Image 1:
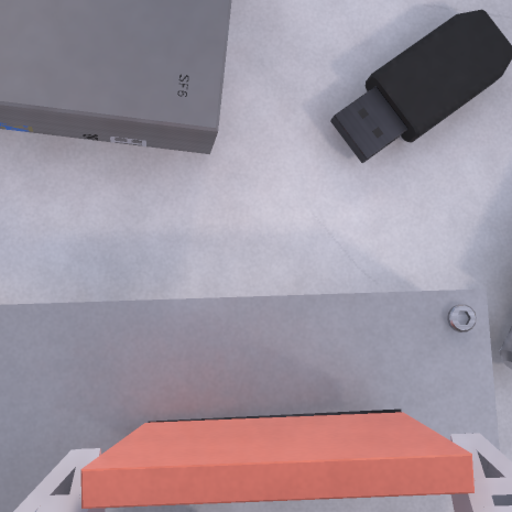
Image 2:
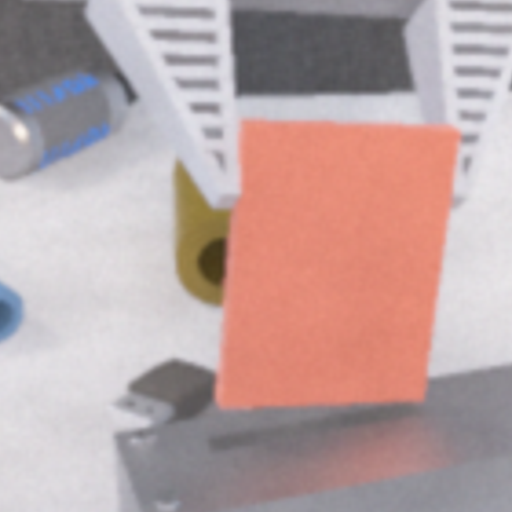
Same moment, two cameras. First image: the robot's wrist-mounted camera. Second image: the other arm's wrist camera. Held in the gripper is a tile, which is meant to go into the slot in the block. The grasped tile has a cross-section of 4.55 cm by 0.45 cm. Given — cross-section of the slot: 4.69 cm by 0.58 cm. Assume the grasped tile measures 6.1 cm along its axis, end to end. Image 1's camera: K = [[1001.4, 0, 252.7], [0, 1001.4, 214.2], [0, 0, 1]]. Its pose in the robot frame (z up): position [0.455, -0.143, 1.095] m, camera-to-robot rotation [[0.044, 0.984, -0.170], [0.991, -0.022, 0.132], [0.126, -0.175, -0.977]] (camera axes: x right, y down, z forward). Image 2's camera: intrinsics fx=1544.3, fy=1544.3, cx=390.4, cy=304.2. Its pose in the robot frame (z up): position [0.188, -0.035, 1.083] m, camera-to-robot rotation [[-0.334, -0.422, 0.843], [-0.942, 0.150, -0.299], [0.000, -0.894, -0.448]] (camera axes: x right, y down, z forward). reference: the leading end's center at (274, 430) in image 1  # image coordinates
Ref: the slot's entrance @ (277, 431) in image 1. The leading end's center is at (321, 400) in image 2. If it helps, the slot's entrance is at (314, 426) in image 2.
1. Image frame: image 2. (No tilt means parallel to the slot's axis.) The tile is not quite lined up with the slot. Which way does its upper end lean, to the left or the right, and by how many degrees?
To the right, 7.2°
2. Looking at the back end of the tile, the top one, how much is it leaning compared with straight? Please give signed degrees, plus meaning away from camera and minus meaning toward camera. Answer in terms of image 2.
+5.4°
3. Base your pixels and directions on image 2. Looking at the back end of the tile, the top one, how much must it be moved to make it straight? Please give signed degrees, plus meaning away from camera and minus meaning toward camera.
-5.4°
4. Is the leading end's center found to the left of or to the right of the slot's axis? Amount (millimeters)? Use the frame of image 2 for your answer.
right, 2 mm
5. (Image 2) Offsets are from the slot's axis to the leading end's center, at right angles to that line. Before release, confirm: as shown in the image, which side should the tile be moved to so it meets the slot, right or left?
Left
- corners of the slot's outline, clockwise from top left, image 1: (148, 421), (401, 408), (403, 441), (149, 454)
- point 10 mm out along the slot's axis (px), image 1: (286, 433)
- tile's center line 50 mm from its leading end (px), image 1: (276, 468)
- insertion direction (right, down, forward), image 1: [-0.13, 0.17, 0.98]
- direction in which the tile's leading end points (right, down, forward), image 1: [0.02, 0.12, 0.99]
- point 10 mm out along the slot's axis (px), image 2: (313, 385)
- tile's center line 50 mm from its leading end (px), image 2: (346, 176)
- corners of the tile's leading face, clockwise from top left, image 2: (215, 399), (416, 391), (423, 400), (220, 409)
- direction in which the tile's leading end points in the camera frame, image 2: [-0.12, 0.93, 0.35]
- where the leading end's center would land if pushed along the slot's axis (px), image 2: (322, 425)
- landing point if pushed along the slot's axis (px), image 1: (269, 429)
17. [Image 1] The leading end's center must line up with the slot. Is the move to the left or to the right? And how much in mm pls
right, 2 mm
